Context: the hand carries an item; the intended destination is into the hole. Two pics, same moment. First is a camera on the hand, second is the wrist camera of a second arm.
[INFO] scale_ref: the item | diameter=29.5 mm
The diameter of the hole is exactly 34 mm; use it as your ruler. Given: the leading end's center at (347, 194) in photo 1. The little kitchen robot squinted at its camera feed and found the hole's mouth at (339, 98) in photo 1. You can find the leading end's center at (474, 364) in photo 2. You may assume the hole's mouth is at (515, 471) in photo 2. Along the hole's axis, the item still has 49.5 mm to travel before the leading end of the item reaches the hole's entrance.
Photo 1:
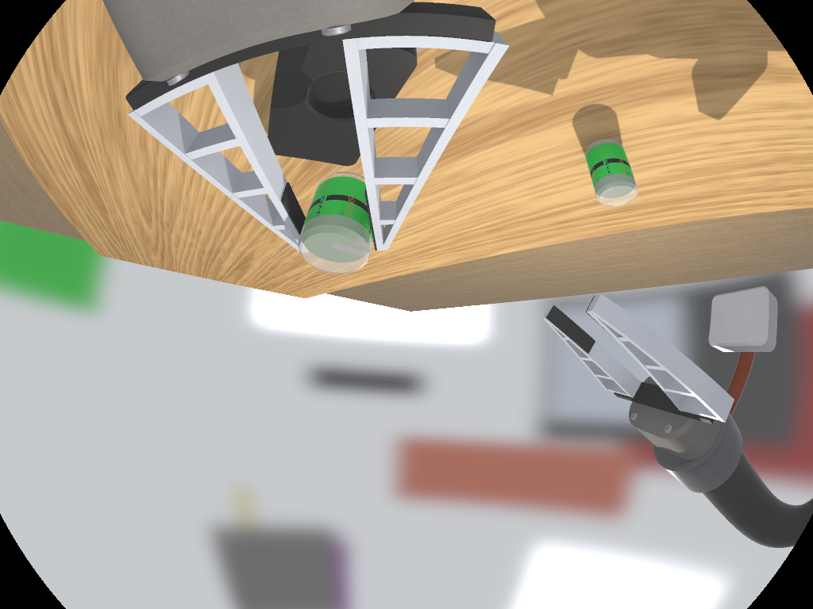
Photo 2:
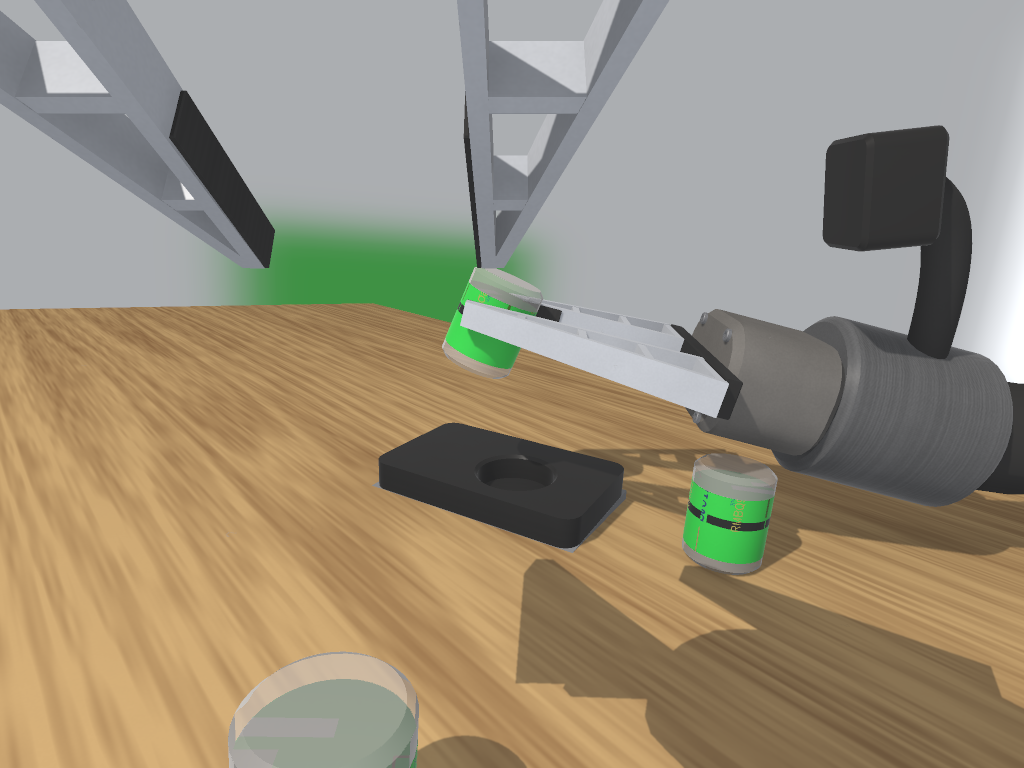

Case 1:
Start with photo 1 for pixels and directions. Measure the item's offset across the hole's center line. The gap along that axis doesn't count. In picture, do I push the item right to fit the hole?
No
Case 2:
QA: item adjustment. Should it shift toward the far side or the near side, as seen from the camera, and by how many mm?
Near side, 16.7 mm
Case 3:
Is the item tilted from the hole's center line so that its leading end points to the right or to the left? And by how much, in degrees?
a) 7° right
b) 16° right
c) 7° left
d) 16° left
a
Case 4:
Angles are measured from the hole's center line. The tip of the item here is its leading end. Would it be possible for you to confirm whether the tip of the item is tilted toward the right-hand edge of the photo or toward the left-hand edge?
It is tilted toward the right-hand edge.
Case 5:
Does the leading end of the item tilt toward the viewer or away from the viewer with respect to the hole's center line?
away
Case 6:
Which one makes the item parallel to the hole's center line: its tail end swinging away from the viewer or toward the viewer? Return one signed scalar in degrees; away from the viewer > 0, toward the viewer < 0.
20
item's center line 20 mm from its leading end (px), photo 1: (340, 223)
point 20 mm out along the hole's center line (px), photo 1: (334, 124)
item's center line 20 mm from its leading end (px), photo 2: (493, 319)
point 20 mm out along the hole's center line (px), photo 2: (517, 429)
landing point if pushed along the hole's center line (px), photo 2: (471, 474)
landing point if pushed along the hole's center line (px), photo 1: (355, 121)
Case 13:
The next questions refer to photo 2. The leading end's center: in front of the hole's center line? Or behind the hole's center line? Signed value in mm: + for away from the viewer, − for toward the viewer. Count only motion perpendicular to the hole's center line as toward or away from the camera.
-4.2
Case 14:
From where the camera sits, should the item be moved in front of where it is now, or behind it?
behind
